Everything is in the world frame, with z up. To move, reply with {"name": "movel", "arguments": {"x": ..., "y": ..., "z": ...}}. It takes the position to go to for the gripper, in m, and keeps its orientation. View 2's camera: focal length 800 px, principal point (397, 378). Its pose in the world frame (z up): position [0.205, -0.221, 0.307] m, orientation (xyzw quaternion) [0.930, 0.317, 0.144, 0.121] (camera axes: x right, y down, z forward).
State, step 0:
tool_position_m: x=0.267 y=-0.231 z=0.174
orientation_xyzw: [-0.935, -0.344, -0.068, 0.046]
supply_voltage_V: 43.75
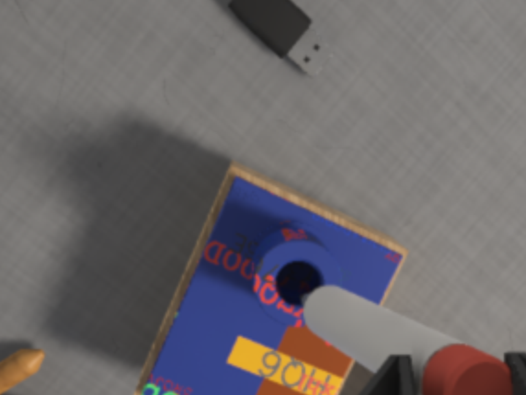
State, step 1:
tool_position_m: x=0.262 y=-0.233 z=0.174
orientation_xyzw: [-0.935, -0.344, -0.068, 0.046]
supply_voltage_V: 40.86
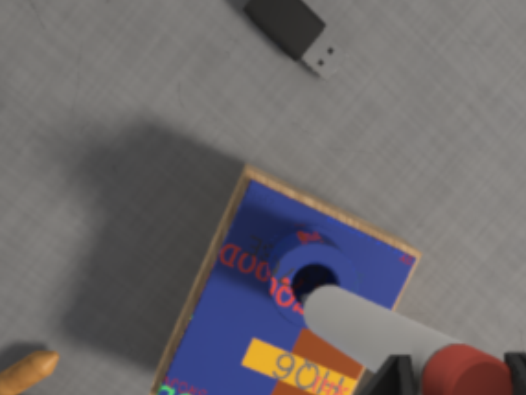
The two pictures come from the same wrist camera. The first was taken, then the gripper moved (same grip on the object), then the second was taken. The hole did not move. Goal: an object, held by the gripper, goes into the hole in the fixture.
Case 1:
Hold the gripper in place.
{"name": "movel", "arguments": {"x": 0.262, "y": -0.233, "z": 0.174}}
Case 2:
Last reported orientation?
[-0.935, -0.344, -0.068, 0.046]
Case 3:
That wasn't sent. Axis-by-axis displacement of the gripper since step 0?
x=-0.005 y=-0.002 z=0.000
